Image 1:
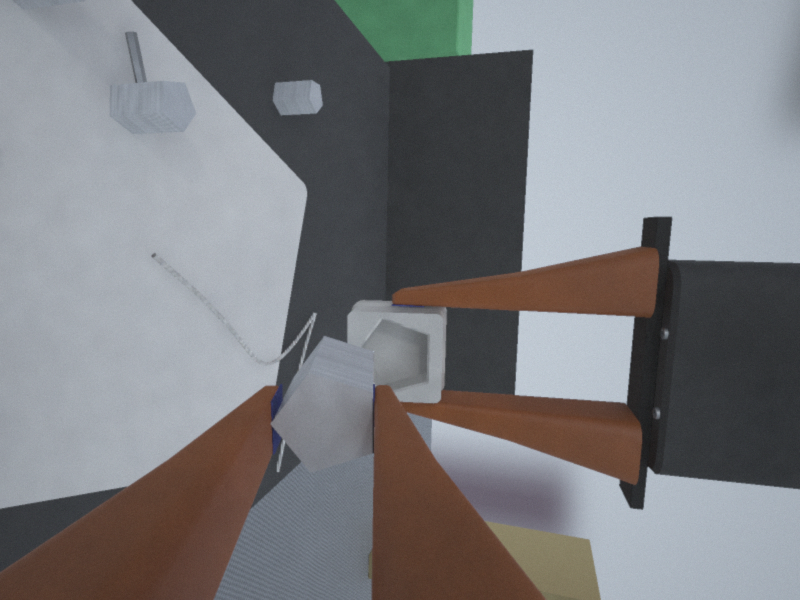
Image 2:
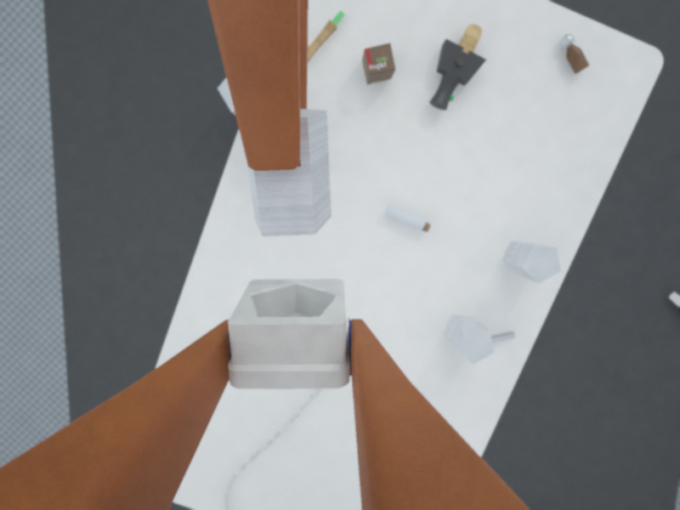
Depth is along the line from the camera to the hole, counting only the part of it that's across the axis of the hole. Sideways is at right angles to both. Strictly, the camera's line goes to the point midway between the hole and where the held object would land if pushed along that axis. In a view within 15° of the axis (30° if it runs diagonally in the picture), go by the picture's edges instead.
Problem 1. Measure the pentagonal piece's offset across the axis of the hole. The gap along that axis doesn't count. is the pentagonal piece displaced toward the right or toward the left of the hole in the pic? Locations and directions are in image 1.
toward the left
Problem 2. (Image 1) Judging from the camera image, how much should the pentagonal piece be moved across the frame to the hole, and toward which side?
17 mm toward the right
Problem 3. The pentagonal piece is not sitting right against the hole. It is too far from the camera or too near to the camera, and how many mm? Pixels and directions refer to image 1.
Too far from the camera, by 10 mm.
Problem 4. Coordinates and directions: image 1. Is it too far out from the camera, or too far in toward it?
Too far out from the camera, 10 mm.
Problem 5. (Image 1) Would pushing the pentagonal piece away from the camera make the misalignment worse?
Yes
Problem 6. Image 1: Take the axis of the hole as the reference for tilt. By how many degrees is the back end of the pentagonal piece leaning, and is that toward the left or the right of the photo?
8.0°, toward the right.
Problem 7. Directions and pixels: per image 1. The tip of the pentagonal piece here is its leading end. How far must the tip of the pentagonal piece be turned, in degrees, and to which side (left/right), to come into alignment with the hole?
8.0 degrees, right
